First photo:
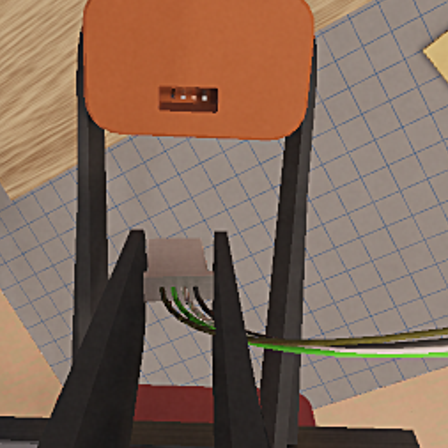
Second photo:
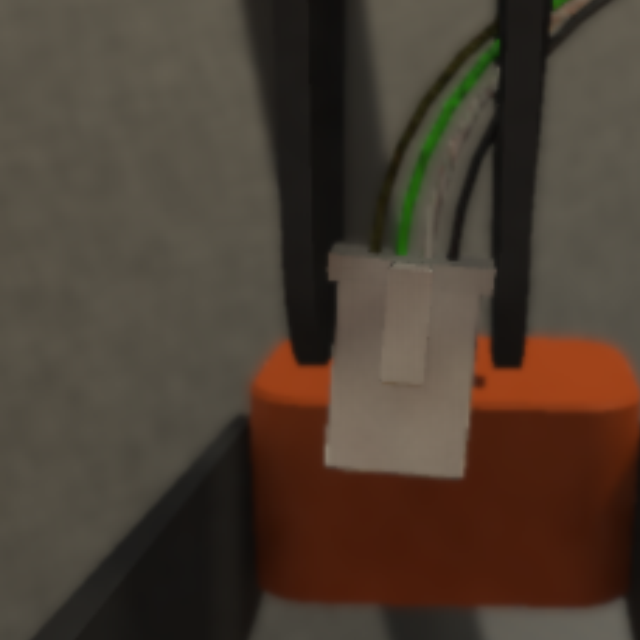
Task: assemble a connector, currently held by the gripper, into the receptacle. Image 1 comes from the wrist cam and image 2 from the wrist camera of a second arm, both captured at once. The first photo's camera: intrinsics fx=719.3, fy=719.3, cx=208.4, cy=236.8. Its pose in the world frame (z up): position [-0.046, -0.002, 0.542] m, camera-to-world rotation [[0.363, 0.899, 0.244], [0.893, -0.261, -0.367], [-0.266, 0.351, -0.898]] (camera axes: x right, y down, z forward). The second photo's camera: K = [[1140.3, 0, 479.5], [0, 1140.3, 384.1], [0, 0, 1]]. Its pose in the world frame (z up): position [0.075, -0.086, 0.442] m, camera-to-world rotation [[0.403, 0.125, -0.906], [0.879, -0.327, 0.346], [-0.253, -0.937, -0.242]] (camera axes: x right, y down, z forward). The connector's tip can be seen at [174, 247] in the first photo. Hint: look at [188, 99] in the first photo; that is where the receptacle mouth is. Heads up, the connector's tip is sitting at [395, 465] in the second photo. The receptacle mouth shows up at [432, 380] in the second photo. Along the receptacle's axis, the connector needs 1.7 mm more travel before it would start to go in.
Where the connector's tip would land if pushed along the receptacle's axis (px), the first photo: [174, 244]
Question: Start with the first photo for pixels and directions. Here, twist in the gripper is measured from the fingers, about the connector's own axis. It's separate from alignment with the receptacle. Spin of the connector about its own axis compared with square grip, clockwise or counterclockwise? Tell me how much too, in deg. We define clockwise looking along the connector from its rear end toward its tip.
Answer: 0°
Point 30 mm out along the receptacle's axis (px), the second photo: [435, 90]
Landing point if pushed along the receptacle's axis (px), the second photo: [395, 484]
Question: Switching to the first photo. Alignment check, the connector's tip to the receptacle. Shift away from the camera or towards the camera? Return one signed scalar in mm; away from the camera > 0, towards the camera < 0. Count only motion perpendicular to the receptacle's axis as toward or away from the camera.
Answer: -29.9
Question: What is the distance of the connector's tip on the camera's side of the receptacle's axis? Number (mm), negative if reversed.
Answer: -29.9
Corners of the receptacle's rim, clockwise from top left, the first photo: [158, 85], [219, 88], [217, 113], [157, 110]
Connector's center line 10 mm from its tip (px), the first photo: [176, 270]
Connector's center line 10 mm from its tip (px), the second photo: [405, 346]
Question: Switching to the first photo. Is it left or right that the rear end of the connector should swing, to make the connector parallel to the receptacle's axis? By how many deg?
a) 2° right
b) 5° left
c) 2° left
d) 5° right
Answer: b
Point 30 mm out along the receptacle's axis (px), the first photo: [184, 147]
